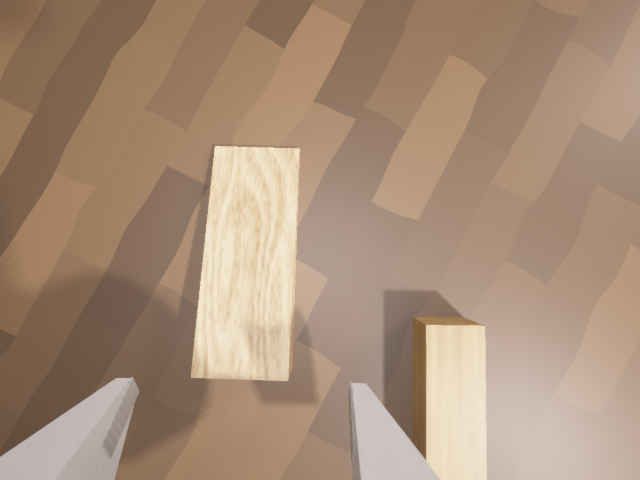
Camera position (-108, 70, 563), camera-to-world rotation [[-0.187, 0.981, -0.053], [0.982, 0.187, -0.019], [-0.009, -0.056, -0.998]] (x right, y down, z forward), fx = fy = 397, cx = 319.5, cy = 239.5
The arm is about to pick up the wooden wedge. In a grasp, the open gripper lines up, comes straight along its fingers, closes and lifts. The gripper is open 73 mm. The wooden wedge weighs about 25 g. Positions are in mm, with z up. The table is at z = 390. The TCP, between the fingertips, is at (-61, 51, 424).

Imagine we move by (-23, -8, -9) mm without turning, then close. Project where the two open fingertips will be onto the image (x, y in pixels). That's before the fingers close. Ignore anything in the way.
(139, 311) and (337, 315)

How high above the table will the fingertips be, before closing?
26 mm

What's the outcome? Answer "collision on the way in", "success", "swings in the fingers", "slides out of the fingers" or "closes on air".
closes on air
